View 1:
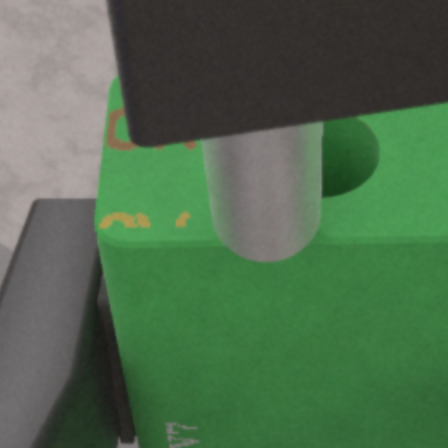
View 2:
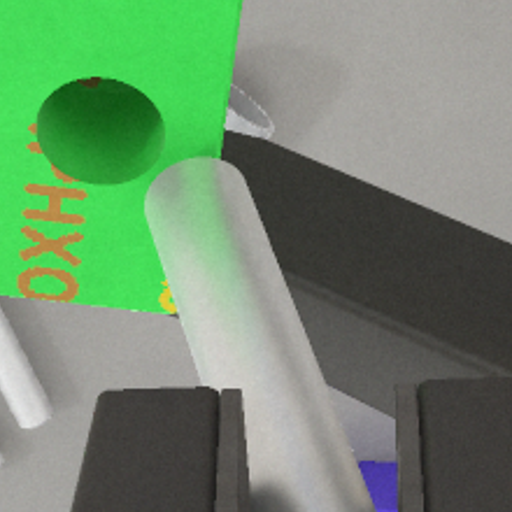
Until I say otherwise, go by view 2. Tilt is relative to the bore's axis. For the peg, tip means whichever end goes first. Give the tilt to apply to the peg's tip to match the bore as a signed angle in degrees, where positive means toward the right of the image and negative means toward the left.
+15°
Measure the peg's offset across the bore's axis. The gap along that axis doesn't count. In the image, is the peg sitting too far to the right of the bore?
Yes
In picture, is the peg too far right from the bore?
Yes
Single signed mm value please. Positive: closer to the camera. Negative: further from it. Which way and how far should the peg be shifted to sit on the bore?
4.4
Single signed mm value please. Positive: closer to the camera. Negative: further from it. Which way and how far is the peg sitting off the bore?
-4.4
